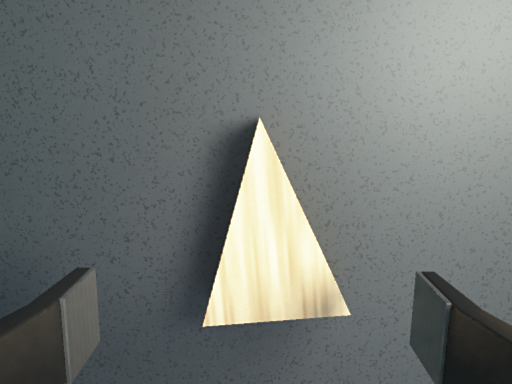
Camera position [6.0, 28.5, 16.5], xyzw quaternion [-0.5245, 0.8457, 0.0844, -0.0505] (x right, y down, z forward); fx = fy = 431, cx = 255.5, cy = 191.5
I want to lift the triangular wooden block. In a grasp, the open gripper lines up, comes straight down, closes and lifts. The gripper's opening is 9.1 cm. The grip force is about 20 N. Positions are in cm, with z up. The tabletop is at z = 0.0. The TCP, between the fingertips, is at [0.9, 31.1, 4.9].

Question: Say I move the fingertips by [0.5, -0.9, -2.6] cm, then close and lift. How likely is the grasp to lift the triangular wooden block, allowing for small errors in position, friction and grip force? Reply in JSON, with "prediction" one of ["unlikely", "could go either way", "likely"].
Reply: {"prediction": "could go either way"}

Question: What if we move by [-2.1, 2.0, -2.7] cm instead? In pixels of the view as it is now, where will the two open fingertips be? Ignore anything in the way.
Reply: [105, 340] and [355, 343]

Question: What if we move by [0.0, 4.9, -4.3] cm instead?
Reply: [31, 306] and [260, 309]
